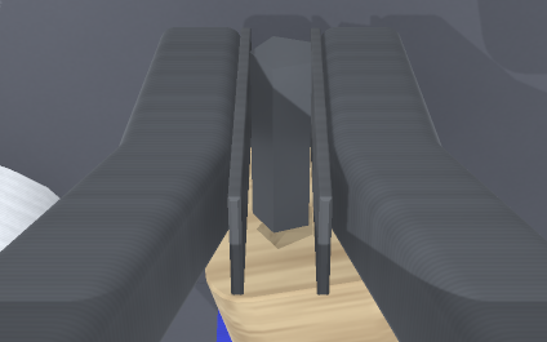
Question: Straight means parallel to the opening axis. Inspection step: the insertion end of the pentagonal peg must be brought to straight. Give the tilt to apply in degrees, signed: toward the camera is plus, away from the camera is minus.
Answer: -5°
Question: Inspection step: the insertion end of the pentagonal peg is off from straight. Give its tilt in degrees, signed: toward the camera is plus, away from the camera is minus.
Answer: 5°
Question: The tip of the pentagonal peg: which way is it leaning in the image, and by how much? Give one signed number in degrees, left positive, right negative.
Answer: 14°
